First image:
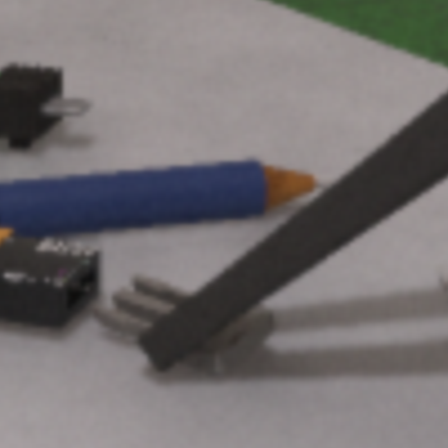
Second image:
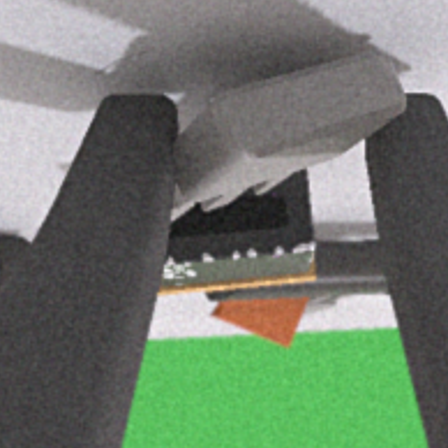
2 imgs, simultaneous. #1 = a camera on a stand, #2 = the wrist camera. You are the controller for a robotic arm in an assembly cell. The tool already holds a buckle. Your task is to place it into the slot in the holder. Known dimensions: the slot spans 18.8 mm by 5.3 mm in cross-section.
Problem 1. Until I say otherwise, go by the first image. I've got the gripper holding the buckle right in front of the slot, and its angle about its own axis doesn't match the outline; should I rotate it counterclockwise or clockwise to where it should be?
Rotate it 16.0° clockwise.
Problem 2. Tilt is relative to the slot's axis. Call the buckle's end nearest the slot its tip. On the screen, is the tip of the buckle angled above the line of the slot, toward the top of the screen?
Yes
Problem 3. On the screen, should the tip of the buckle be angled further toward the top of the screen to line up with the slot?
No
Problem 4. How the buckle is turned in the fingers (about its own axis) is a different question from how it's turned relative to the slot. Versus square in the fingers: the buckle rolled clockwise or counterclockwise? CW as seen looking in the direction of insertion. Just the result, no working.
Counterclockwise
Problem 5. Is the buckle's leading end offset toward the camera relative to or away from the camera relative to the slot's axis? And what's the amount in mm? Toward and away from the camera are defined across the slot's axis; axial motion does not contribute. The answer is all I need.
2.0 mm away
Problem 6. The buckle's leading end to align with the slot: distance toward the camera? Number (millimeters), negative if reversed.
2.0
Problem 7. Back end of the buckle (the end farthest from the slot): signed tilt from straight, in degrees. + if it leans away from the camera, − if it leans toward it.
-17.6°
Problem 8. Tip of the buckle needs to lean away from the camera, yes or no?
No
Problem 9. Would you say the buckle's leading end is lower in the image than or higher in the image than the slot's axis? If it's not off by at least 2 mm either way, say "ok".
ok
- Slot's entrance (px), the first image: (81, 288)
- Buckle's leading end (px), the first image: (116, 298)
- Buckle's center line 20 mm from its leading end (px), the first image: (179, 320)
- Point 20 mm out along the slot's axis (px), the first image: (157, 300)
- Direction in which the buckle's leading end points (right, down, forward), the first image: [-0.70, -0.33, 0.63]
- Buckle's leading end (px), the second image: (208, 192)
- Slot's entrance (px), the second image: (222, 215)
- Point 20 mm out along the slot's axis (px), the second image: (215, 187)
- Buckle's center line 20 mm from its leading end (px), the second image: (253, 154)
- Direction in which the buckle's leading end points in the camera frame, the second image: [-0.40, 0.24, 0.89]
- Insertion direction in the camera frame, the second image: [-0.07, 0.21, 0.98]
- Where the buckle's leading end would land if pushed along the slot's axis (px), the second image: (212, 204)
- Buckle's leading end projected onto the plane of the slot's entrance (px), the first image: (83, 293)
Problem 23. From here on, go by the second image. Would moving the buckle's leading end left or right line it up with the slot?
Right
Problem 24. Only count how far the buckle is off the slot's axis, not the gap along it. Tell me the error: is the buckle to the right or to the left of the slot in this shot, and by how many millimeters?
To the left, 1.6 millimeters
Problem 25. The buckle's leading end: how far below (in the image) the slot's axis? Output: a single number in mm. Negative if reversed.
-1.6
